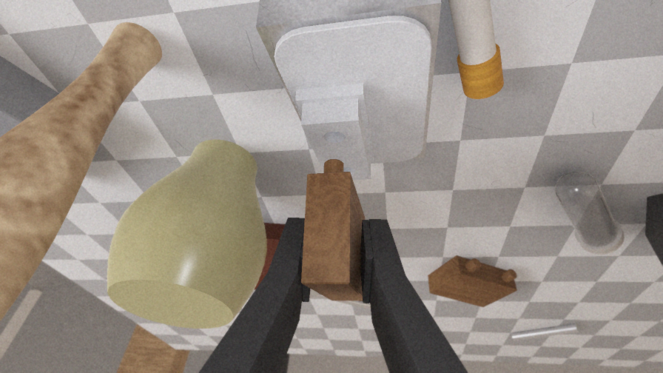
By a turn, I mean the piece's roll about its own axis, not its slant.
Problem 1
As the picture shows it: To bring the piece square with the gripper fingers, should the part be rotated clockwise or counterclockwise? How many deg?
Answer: clockwise, 10°
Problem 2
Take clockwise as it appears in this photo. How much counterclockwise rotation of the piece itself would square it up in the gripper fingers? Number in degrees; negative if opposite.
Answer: -10
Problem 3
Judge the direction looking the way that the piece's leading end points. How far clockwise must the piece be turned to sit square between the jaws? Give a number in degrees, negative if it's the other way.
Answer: 10
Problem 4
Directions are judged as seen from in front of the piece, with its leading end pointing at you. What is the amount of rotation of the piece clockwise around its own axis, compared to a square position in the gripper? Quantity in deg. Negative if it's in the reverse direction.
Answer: 10
